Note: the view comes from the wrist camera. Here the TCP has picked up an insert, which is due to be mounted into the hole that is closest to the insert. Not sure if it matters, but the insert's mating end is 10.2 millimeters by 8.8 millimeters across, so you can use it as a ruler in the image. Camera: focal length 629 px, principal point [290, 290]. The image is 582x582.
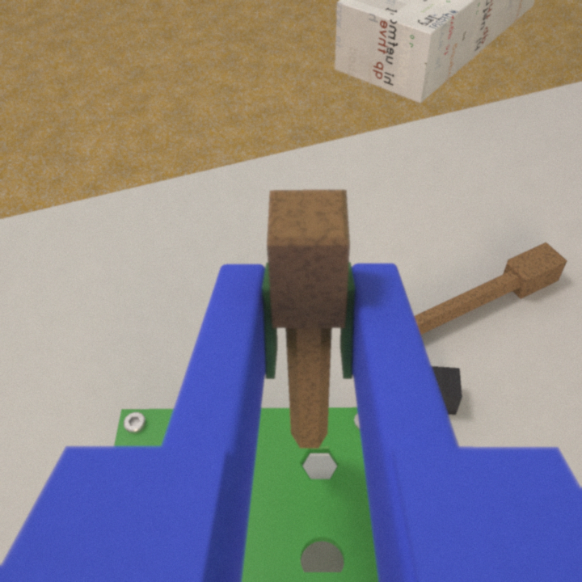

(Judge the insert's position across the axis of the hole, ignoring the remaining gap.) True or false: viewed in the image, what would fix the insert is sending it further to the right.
True
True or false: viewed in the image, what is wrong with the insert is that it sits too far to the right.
False
